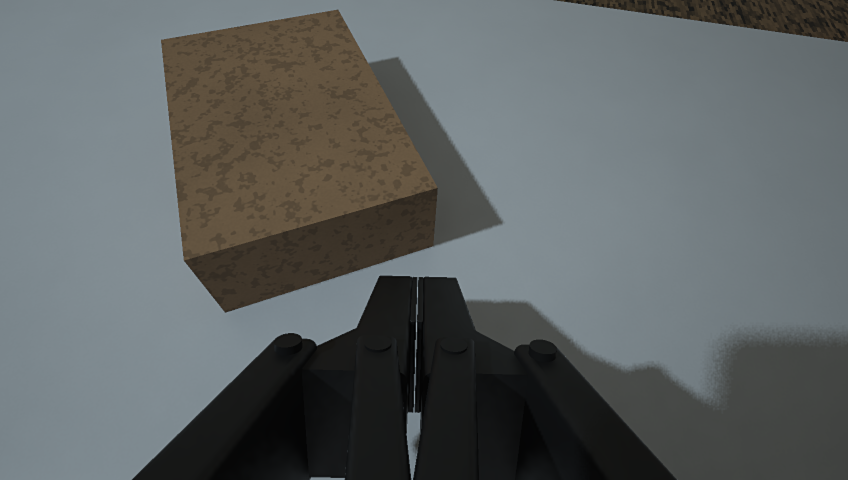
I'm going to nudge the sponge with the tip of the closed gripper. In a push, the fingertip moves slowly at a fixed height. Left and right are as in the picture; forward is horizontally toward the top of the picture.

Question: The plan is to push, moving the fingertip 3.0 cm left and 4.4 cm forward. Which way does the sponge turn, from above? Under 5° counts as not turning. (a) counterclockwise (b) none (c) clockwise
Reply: b

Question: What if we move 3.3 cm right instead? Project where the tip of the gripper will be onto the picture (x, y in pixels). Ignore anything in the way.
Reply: (543, 318)

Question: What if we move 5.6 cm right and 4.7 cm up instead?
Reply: (745, 204)

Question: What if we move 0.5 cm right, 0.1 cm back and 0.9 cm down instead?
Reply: (435, 333)

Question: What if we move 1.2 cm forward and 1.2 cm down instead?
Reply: (416, 295)

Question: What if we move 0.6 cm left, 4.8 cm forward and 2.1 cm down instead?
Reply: (400, 219)

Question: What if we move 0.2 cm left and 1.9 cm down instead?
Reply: (409, 344)
